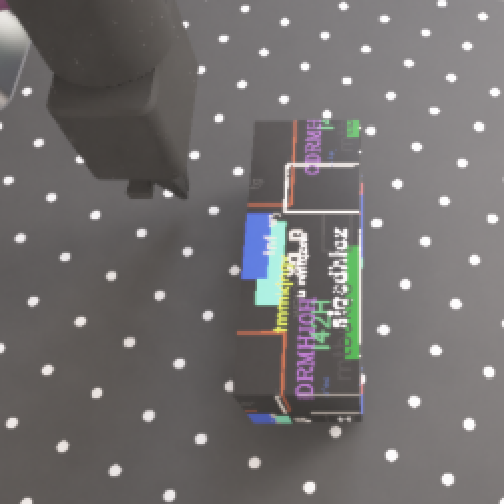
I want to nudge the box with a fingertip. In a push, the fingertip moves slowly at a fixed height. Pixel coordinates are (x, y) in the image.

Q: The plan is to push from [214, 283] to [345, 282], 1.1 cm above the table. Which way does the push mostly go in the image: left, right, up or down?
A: right

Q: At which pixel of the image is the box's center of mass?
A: [307, 269]

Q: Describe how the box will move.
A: It slides along with almost no turn.
